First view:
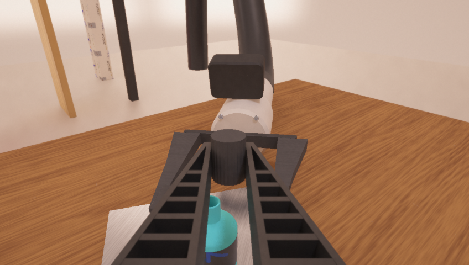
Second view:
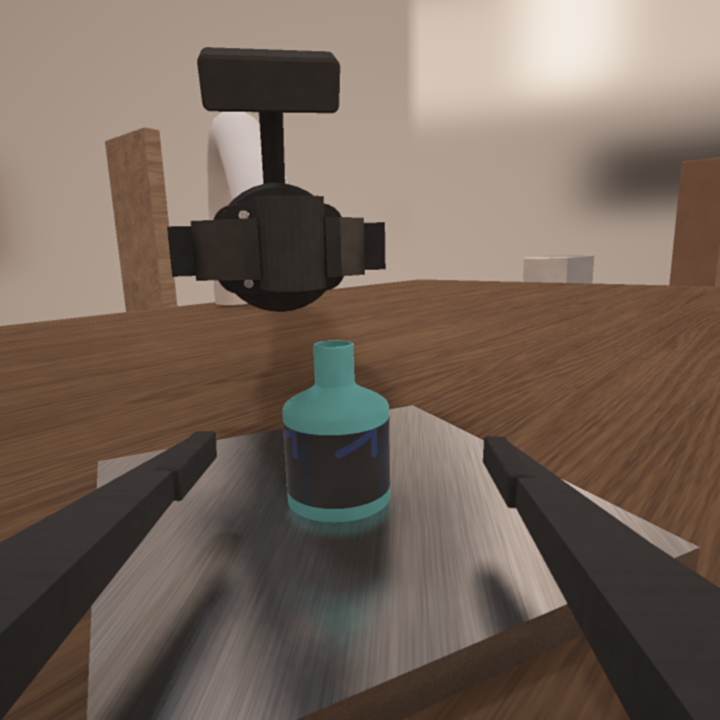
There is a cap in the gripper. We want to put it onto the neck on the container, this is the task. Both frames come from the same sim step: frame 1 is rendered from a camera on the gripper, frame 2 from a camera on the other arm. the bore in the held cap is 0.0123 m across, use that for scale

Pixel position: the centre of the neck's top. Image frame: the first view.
(210, 201)

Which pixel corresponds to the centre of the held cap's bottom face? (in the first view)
(228, 176)

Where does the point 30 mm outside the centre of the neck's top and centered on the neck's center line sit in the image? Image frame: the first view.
(208, 154)

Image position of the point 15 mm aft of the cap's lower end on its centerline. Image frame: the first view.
(228, 151)

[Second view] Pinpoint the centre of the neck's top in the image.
(333, 343)

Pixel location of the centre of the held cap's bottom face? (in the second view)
(293, 286)

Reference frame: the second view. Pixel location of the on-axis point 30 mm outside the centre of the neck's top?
(329, 235)

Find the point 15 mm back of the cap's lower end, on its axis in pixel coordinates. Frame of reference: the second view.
(291, 230)

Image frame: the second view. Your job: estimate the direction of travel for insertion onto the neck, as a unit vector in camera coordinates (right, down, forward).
[0.03, 0.98, 0.21]

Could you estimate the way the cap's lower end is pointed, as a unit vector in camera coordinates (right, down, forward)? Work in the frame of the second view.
[0.01, 0.96, 0.28]

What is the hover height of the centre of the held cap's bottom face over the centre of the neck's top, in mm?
17

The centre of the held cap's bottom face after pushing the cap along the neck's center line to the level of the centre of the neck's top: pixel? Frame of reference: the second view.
(297, 345)

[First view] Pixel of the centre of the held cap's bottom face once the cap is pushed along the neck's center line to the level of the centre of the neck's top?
(228, 201)

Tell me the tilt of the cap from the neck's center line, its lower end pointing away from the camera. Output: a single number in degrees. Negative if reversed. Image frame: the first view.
-4

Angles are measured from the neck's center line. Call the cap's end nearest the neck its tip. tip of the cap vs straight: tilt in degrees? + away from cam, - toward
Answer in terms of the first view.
-4°

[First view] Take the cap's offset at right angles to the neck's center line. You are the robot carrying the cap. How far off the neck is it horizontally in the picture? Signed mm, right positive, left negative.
+10 mm

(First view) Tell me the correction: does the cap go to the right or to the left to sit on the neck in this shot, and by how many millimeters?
To the left, 10 millimeters

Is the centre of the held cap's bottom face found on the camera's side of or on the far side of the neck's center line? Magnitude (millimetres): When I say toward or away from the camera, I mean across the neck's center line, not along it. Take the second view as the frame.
1 mm to the camera's side
